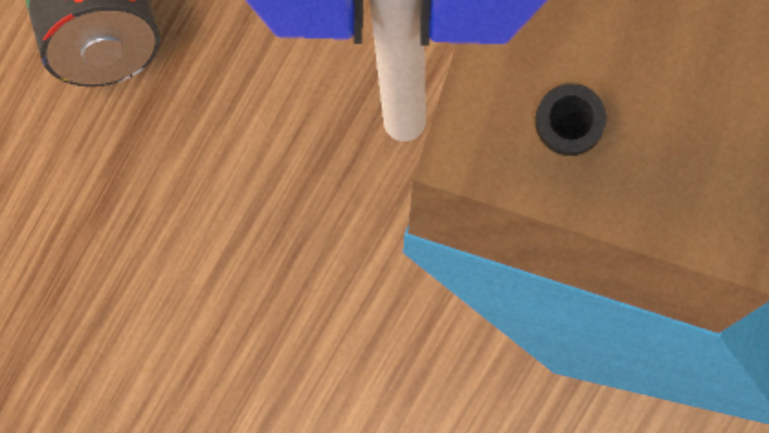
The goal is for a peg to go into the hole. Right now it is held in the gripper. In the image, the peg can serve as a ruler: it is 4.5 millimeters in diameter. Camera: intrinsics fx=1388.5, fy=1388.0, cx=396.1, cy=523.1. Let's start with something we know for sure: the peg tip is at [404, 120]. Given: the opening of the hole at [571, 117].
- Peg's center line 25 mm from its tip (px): [398, 26]
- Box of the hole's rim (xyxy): [549, 95, 593, 139]
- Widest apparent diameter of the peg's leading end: 42 px
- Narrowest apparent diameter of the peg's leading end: 41 px
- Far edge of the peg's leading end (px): [410, 100]
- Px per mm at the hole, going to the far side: 8.7
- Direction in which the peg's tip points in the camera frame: [0.03, 0.04, 1.00]
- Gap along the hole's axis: 9.7 mm
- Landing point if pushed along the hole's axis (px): [403, 147]
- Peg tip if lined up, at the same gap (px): [584, 89]

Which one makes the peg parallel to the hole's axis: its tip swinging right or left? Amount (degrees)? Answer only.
Left, 2.7 degrees

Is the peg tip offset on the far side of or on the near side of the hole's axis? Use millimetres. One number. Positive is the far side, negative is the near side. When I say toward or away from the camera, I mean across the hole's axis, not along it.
-8.2

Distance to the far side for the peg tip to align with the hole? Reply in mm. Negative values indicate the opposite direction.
8.2

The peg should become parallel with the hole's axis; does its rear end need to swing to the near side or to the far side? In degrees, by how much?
Near side, 0.7 degrees

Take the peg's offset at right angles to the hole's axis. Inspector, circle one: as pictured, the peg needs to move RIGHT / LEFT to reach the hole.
Right

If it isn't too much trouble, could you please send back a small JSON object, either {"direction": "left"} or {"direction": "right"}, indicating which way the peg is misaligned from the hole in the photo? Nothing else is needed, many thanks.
{"direction": "left"}
